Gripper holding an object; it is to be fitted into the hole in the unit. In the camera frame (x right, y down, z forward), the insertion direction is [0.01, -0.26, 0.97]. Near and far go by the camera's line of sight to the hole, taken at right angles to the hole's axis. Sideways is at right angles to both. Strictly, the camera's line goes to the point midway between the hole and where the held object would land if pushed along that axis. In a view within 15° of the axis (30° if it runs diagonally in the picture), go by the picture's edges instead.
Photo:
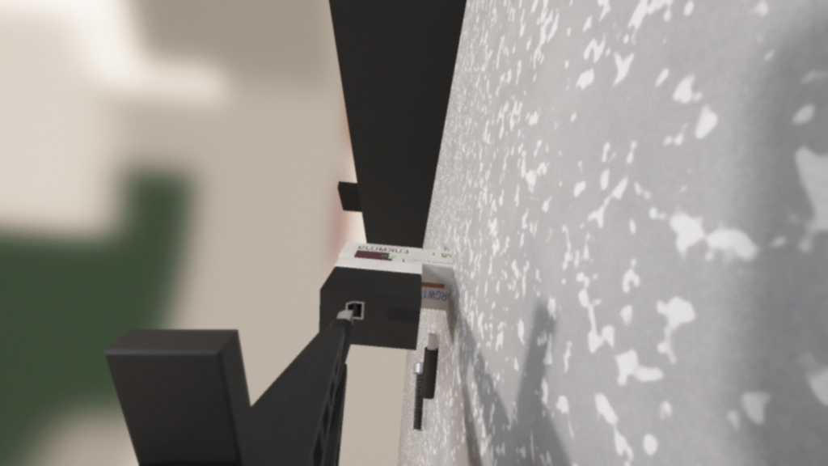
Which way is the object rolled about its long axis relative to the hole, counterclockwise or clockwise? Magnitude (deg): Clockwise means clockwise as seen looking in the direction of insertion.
Counterclockwise, 5°
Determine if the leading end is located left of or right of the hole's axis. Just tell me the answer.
Left
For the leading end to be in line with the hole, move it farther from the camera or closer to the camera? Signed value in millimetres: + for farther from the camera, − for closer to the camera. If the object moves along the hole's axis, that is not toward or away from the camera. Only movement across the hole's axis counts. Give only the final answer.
+1
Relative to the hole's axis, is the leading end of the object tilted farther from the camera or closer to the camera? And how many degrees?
Closer, 2°
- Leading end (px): [346, 316]
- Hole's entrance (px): [354, 310]
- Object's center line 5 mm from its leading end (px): [344, 321]
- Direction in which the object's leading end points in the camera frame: [0.00, -0.30, 0.96]
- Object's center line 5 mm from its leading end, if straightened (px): [344, 321]
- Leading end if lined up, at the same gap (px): [350, 320]
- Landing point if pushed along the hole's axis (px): [350, 306]
